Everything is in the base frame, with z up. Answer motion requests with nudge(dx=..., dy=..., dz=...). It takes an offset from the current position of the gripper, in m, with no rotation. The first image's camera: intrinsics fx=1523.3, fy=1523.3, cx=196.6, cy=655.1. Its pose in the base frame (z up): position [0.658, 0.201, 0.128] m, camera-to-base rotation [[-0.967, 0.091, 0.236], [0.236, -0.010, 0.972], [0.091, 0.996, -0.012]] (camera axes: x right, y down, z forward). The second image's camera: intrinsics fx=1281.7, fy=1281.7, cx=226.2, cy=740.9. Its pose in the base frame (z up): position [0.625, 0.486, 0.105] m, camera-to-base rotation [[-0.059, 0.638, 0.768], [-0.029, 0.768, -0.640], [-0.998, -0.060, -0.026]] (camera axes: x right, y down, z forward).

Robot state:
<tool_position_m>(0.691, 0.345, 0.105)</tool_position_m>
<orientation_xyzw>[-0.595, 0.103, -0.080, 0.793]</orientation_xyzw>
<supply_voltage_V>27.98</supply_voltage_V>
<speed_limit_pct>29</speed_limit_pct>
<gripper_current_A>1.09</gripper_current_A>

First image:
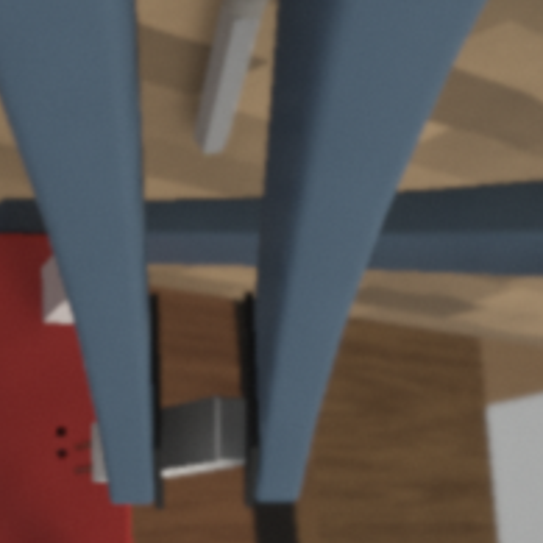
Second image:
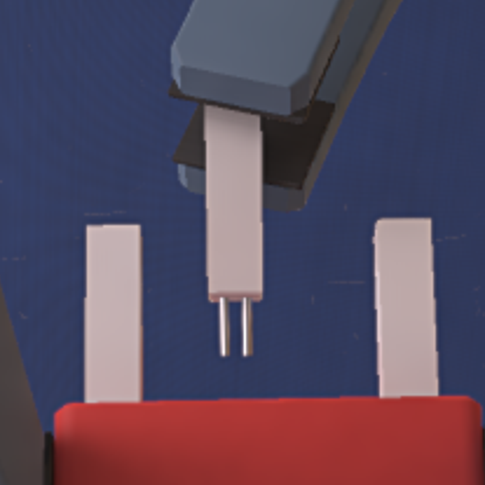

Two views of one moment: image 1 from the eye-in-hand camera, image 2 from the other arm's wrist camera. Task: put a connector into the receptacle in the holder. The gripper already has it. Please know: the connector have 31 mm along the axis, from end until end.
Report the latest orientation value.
[-0.595, 0.103, -0.080, 0.793]
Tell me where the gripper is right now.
(0.691, 0.345, 0.105)
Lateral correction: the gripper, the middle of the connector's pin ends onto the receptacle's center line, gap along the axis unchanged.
nudge(dx=0.000, dy=0.000, dz=-0.003)
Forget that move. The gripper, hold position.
nudge(dx=0.000, dy=0.000, dz=0.000)
